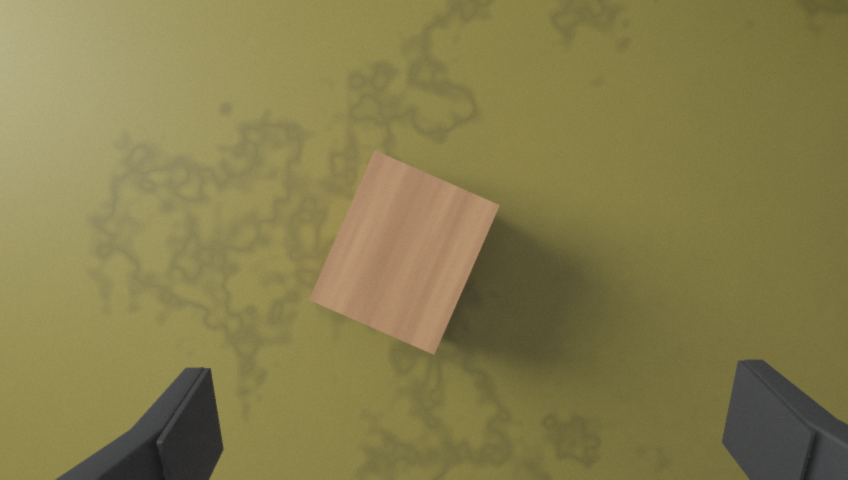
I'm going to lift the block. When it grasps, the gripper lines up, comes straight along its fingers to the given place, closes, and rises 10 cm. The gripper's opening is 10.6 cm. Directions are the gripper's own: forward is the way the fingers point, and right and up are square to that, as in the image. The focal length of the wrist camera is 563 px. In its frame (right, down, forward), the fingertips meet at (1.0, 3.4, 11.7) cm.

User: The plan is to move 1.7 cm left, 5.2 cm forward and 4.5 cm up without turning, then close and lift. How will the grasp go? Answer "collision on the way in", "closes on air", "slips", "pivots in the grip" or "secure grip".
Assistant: slips

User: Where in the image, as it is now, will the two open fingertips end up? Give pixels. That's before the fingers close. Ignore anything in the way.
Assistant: (199, 146) and (594, 141)
